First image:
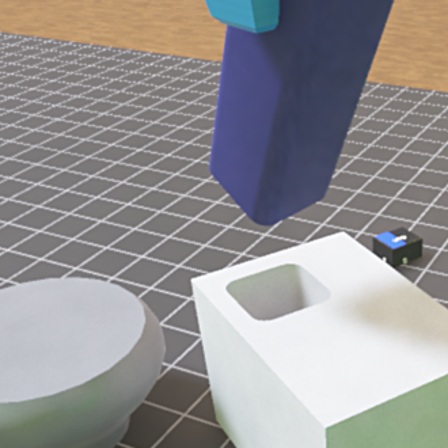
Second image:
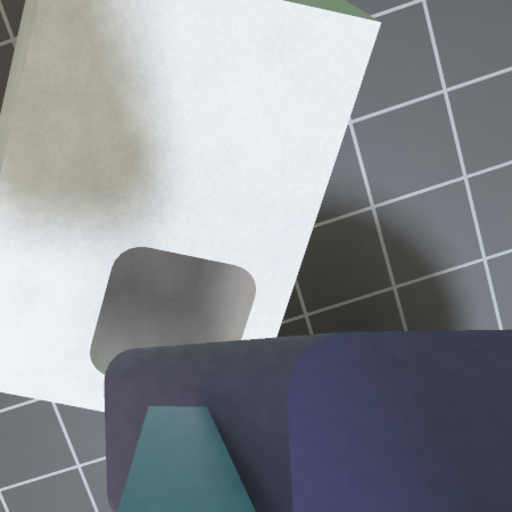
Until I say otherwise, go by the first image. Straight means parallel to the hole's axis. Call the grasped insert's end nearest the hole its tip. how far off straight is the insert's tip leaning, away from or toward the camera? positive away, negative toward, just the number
+27.1°
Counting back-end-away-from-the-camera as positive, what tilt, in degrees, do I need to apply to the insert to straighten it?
27.1 degrees
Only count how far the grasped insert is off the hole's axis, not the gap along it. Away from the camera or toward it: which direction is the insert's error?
Away from the camera.
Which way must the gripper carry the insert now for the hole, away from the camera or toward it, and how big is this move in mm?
Toward the camera, 1.9 mm.
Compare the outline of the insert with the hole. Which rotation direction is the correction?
Clockwise
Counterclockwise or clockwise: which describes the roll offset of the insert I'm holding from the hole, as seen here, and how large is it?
Counterclockwise, 11.8°.
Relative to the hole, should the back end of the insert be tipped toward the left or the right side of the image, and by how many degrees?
Toward the left side, 12.3 degrees
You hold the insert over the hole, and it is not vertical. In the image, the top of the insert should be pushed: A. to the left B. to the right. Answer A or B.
A
